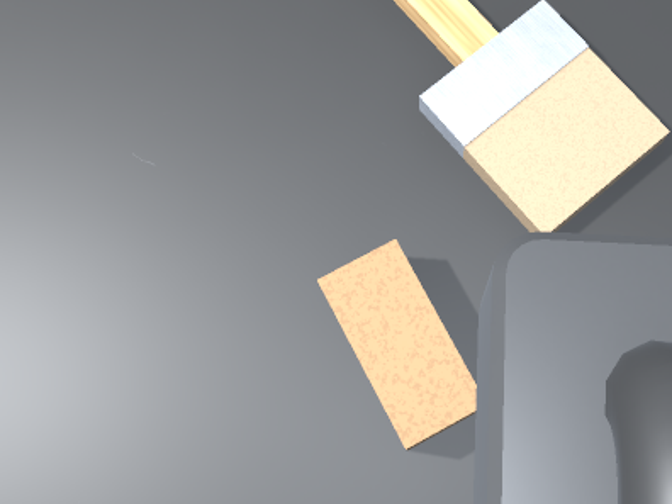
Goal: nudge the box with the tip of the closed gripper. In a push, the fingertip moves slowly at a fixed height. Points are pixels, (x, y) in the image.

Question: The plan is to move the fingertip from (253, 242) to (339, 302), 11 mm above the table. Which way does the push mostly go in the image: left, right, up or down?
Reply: right

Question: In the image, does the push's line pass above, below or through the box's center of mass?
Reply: Through it

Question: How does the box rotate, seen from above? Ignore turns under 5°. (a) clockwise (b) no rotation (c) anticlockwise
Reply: b
